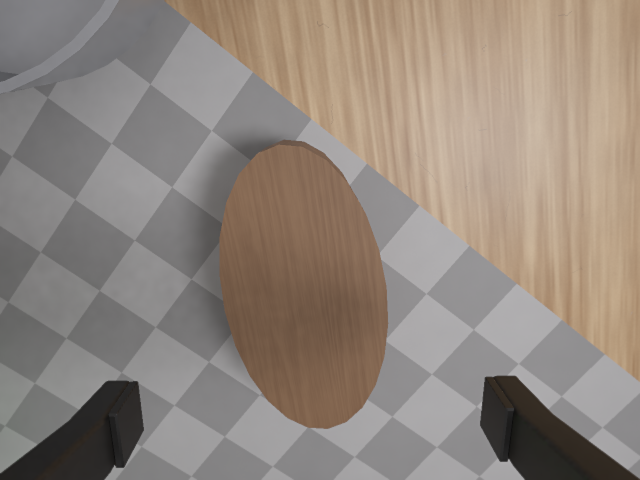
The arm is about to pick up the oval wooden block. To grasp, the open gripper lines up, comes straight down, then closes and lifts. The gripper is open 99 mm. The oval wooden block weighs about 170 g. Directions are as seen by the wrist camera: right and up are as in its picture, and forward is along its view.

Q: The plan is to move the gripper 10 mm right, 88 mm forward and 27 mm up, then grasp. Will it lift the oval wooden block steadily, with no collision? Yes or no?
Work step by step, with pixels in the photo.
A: Open fingertips: (234, 283) and (438, 281)
Their height above the table: 18 mm
Way in: a finger hits the oval wooden block at (227, 315).
Answer: No

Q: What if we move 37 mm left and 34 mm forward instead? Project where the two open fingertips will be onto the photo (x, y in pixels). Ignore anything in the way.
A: (75, 371) and (347, 368)

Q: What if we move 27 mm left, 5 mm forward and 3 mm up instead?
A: (56, 389) and (386, 385)
